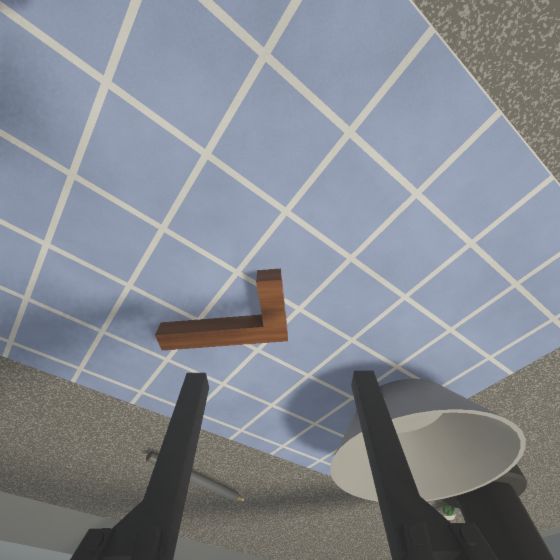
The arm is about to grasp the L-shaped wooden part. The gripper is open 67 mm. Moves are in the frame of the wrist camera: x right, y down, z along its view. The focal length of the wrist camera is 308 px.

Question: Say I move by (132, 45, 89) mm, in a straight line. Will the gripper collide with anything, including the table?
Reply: Yes.
